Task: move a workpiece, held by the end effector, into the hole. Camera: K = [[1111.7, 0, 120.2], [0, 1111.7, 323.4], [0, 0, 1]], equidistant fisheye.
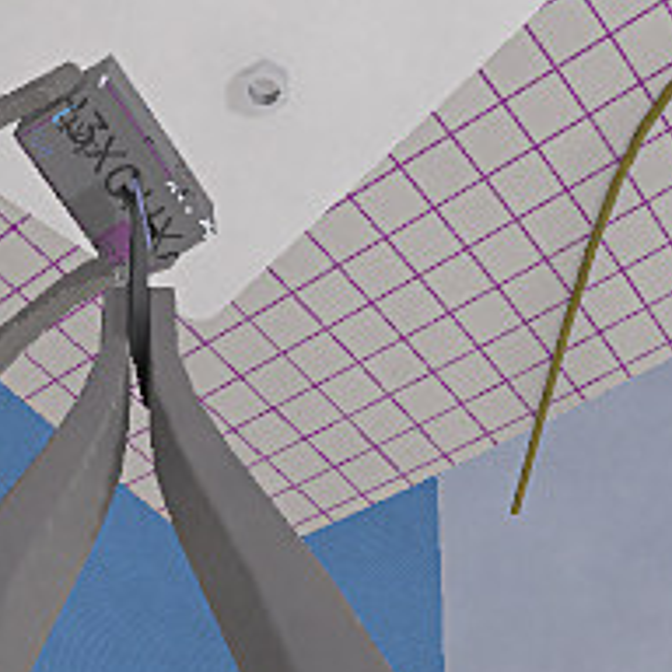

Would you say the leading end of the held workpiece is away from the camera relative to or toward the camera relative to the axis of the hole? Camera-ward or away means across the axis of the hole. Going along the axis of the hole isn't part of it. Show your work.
Leading end at (140, 199), hole at (137, 213)
Gap along the axis ≈ 7.8 mm
Pushed straight in, it lands at (141, 182)
Its miss has a component of 31.0 px toward the camera
Scale that way ≈ 5.86 px/mm
Offset = 31.0 / 5.86 = 5.3 mm
So: toward
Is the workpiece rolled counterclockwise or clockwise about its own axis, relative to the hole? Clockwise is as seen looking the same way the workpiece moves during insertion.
clockwise
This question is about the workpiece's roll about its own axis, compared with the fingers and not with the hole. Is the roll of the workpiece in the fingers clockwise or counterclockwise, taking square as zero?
counterclockwise
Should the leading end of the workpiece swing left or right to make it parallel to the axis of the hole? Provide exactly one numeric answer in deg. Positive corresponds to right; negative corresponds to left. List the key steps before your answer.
Leading end at (140, 199)
50 mm back along its center line: (138, 344)
If it were straight, that would be at (131, 351)
The difference has a component of 6.4 px right
At about 8.95 px/mm, that's 6.4 / 8.95 = 0.7 mm
Its back end leans asin(0.7 / 50) = 1° that way, so its leading end points left
So: 1
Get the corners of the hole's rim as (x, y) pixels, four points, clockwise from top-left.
(115, 191), (125, 185), (160, 235), (150, 241)
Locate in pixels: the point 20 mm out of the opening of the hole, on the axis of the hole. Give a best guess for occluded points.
(134, 262)
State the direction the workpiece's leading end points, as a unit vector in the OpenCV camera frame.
[0.02, -0.43, 0.90]
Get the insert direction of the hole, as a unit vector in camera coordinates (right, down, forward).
[0.04, -0.44, 0.90]
